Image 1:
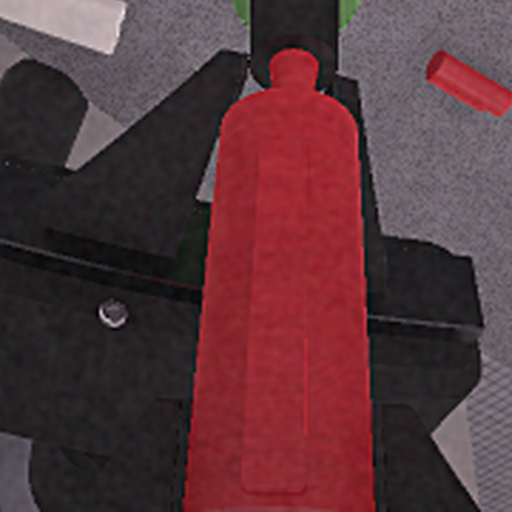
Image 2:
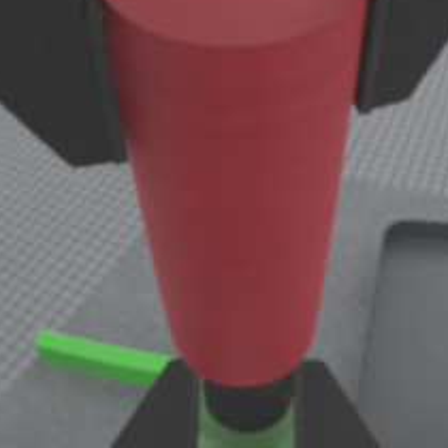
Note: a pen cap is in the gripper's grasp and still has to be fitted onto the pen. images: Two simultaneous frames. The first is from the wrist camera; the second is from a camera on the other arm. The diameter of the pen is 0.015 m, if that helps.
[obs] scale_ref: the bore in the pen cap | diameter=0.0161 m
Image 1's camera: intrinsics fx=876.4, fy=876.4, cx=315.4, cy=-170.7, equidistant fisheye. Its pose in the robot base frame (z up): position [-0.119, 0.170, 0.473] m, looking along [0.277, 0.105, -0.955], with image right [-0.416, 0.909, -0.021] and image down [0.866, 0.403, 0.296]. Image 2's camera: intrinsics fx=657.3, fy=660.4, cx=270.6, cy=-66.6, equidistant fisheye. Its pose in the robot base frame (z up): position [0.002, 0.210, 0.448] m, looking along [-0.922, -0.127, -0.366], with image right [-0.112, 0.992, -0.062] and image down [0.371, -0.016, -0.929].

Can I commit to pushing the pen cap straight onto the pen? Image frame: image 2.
Yes. It's lined up and straight, so guide it straight on.
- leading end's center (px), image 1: [289, 133]
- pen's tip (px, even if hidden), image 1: [292, 119]
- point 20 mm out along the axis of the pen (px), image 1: [289, 232]
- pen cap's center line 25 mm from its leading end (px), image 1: [284, 282]
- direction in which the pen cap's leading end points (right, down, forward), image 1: [0.00, -0.47, 0.88]
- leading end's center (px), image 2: [242, 321]
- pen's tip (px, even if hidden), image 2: [246, 330]
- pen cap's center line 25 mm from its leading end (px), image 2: [238, 220]
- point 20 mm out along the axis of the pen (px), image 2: [244, 258]
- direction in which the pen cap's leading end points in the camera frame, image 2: [-0.02, 0.85, 0.52]
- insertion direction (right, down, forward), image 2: [-0.02, 0.85, 0.52]
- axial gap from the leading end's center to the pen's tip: 2.9 mm
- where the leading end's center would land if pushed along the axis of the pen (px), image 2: [242, 330]
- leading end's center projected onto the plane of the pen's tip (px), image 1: [289, 118]

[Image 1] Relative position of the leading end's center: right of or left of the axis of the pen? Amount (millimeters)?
0.4 mm left

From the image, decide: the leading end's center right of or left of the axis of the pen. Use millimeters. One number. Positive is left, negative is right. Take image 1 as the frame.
0.4
